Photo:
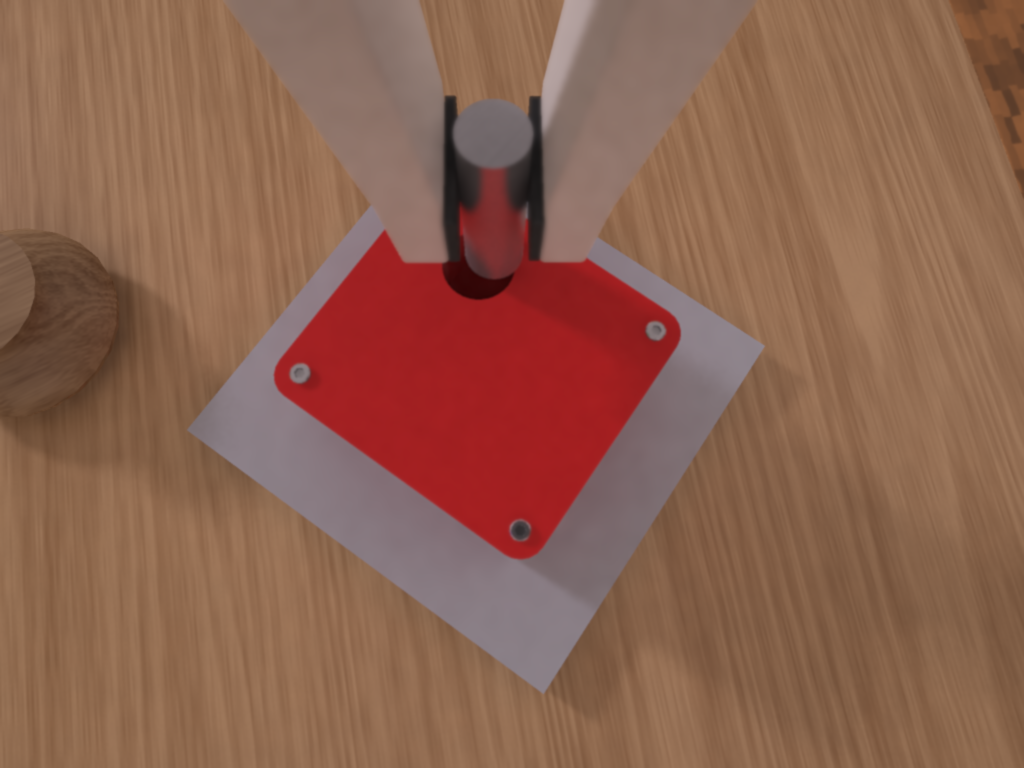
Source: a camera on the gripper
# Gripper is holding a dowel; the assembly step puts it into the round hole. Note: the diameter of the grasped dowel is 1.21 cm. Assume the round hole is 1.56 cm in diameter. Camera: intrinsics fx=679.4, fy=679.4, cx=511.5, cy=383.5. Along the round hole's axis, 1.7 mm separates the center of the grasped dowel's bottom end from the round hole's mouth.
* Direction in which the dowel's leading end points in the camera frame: [-0.02, 0.25, 0.97]
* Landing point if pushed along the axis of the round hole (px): x=494, y=255
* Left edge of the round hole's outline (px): x=441, y=265

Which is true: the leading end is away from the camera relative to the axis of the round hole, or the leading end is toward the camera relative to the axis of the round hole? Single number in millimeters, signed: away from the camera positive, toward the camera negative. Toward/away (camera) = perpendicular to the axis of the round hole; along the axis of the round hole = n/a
2.1

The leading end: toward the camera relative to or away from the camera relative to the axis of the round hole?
Away

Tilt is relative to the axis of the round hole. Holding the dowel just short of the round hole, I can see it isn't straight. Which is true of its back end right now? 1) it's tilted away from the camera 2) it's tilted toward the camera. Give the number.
1
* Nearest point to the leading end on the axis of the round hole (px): x=478, y=262
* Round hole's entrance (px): x=478, y=265
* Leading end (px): x=494, y=252

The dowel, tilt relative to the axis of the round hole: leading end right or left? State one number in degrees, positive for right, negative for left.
0
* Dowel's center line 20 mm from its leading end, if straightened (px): x=494, y=207
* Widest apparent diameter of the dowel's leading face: 57 px
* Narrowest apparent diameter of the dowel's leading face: 52 px
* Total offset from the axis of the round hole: 4.0 mm
